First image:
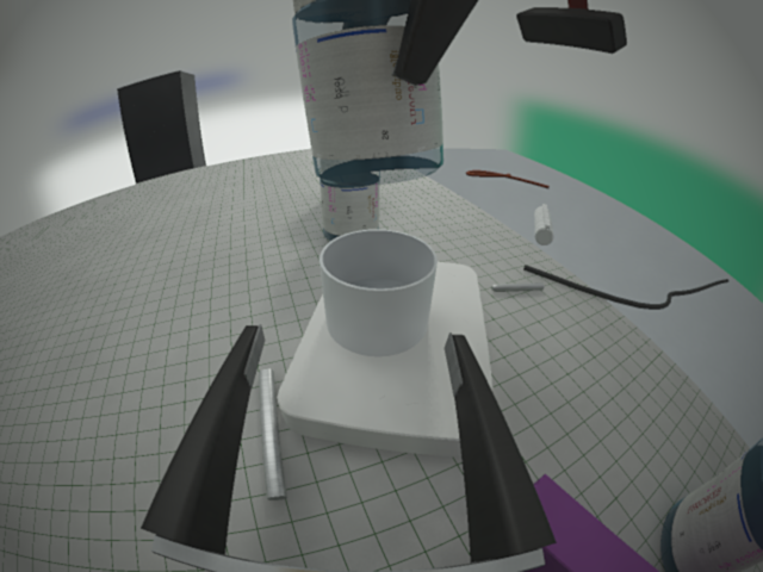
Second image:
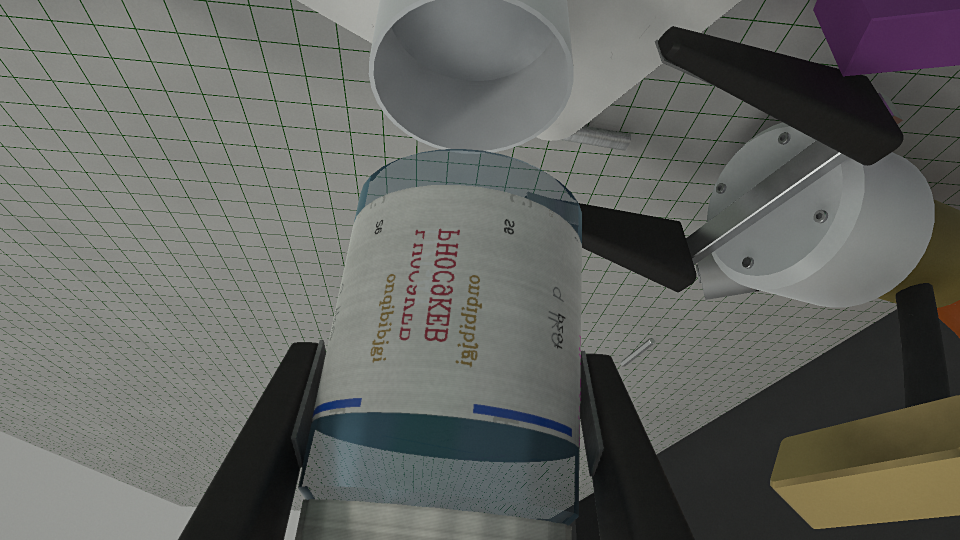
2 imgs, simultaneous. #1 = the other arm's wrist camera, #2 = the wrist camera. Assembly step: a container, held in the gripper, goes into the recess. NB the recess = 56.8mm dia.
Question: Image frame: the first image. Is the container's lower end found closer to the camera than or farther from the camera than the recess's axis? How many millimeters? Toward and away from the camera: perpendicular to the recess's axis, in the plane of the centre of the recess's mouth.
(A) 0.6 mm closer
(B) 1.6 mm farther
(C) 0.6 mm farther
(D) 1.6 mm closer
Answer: D

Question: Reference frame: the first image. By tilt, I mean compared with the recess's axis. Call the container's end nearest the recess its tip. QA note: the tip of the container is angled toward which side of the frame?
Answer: Right

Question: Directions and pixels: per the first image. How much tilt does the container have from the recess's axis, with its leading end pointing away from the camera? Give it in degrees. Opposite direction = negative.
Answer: -1.1

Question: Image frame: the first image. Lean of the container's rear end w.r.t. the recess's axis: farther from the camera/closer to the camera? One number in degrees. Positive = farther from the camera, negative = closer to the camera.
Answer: 1.1
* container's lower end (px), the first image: (379, 167)
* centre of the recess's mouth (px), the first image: (378, 255)
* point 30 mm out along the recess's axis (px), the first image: (379, 199)
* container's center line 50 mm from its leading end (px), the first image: (367, 54)
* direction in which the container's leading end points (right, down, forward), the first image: [0.10, 0.81, 0.57]
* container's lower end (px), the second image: (471, 212)
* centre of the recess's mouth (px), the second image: (471, 84)
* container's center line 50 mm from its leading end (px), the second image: (449, 410)
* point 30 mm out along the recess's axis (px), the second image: (468, 162)
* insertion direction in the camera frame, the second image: [0.02, -0.86, 0.51]
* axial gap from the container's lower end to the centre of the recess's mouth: 45.6 mm
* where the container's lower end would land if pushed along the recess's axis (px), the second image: (475, 87)
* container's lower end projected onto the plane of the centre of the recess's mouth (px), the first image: (377, 256)

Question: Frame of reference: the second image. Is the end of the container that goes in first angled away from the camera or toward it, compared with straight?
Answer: toward

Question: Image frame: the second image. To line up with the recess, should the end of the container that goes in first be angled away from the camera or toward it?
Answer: away
